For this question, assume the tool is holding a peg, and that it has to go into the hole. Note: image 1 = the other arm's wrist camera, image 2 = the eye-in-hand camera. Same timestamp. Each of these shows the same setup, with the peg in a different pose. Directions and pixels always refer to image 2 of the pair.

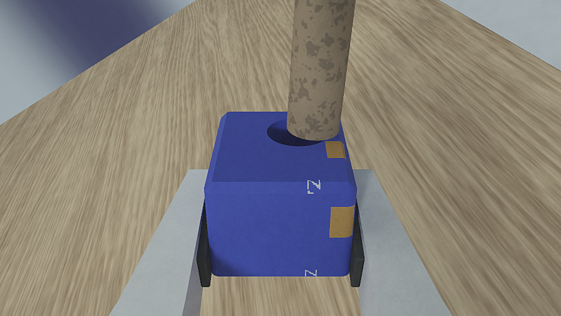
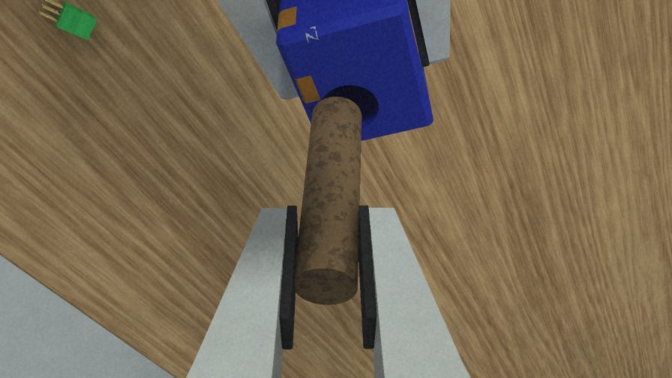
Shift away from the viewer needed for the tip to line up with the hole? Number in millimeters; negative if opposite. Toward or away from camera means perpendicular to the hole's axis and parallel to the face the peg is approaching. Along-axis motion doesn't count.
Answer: -2.1
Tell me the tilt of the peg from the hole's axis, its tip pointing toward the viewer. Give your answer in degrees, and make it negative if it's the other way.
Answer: -1
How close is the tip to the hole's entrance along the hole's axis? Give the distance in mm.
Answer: 0.6 mm

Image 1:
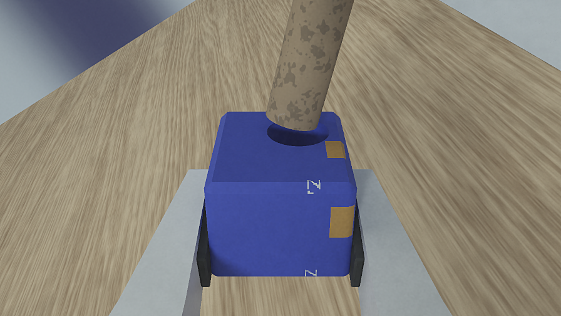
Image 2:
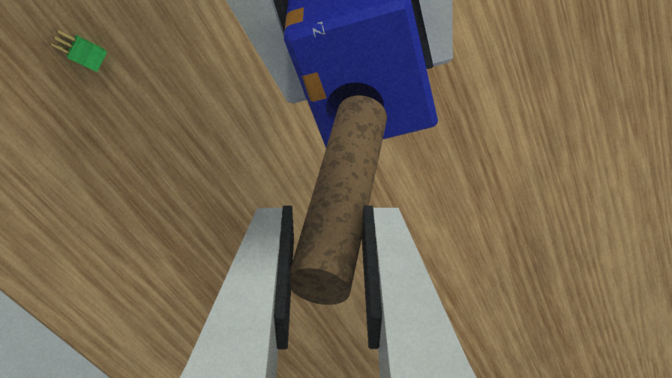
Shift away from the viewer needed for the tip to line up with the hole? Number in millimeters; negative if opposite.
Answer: -0.6
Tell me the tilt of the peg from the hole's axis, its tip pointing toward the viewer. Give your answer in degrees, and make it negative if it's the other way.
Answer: 6
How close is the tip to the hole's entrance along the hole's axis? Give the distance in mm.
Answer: 3.2 mm

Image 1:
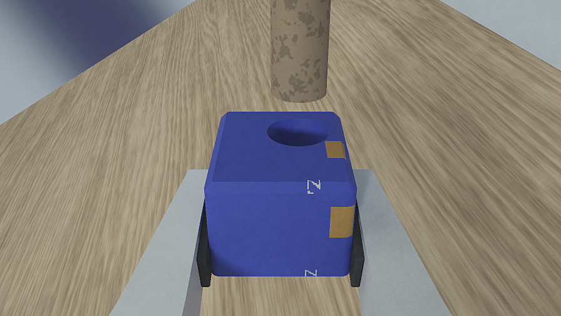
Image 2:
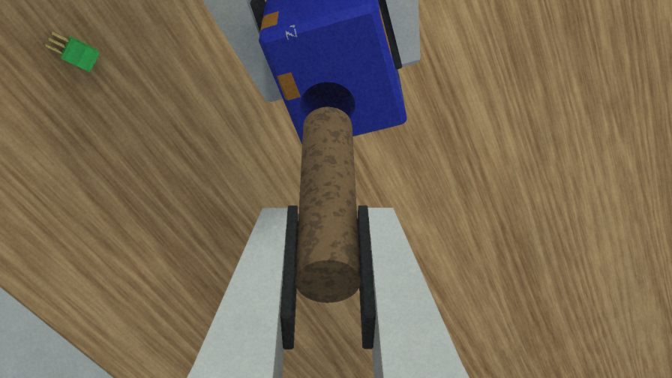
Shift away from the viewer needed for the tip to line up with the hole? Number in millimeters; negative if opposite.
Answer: 0.0
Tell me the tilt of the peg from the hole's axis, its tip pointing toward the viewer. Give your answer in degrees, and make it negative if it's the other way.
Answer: 0
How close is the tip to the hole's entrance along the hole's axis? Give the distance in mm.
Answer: 11.2 mm

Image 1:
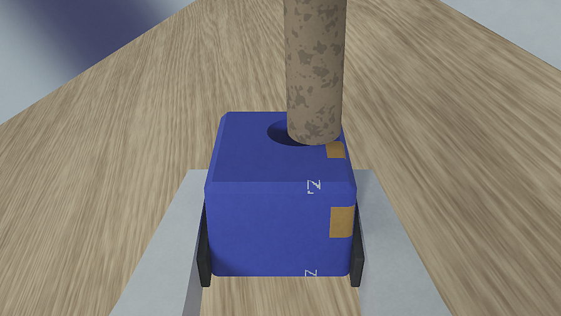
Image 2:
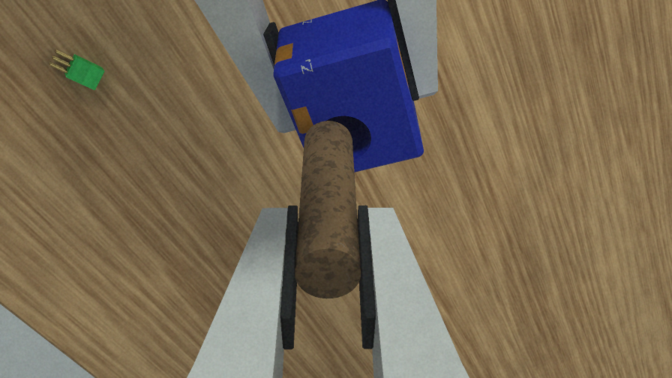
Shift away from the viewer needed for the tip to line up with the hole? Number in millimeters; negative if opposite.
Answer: -0.2
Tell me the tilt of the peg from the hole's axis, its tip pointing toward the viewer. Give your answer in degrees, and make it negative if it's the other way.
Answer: -7
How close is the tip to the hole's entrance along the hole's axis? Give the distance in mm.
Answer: 1.0 mm

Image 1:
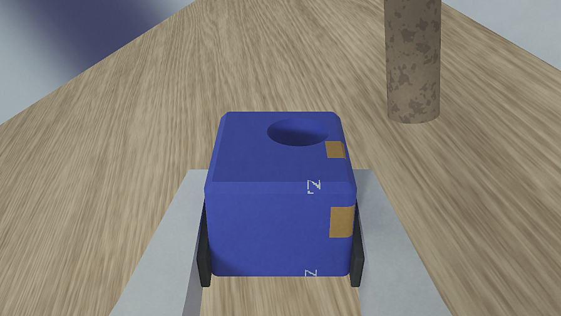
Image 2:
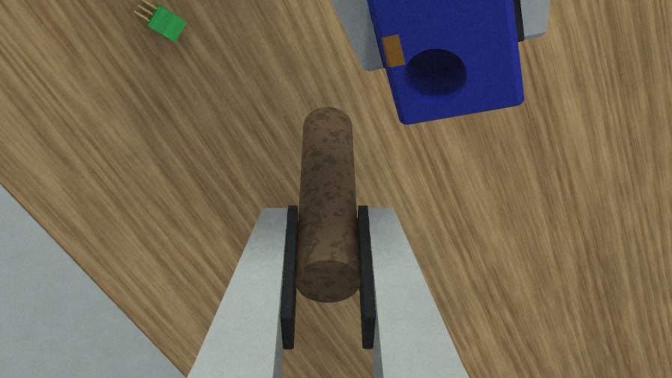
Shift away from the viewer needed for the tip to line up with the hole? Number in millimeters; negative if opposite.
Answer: -19.7
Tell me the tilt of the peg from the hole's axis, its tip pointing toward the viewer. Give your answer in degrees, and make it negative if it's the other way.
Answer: 0
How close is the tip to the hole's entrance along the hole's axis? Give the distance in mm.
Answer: 1.1 mm
